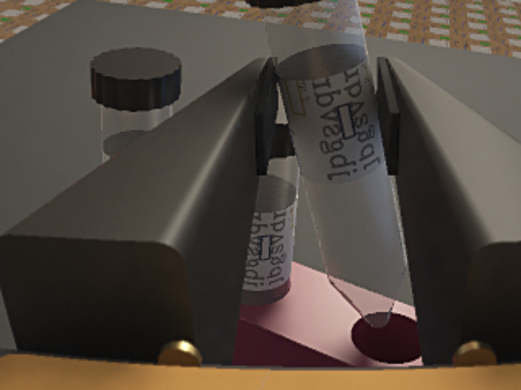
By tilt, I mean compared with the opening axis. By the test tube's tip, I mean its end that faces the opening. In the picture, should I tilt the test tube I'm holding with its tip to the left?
Yes
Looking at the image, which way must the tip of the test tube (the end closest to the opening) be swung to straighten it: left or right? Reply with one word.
left
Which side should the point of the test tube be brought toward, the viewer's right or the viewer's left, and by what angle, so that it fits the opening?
The viewer's left, 17°
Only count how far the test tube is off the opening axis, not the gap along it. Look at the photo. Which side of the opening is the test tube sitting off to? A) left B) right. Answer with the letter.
A
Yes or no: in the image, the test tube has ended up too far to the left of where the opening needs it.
Yes
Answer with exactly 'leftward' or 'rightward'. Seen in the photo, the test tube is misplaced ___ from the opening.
leftward
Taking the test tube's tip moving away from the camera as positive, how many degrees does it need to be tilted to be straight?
-3°
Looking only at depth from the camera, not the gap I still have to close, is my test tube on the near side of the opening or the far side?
It's on the far side.
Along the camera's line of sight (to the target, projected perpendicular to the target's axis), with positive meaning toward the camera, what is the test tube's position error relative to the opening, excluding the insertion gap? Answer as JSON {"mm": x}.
{"mm": -4.0}
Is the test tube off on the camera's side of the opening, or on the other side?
the other side
